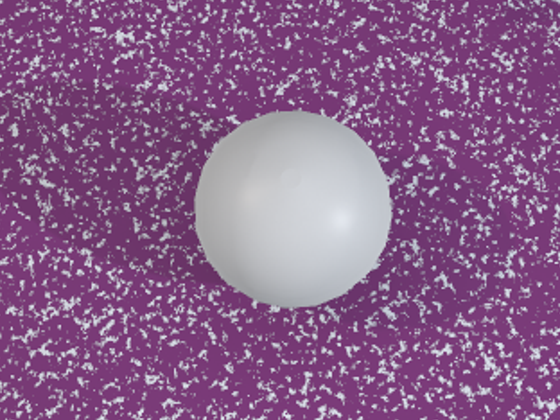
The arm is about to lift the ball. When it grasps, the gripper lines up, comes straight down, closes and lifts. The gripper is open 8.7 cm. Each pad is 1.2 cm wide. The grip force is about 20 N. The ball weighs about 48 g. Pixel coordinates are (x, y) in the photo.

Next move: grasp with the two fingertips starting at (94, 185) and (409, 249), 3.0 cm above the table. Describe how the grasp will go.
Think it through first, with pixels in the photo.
Way in: clear.
The fingers overlap it by 2.4 cm from their tips.
Width at the pads: 5.2 cm
Once gripped, the pads press on it about 10° from head-on.
Weight: about 48 g
Center of mass: (293, 210), 0.5 cm horizontally from the middle of where it's gripped
The pads can hold that.
Answer: It's held firmly, and lifts cleanly.
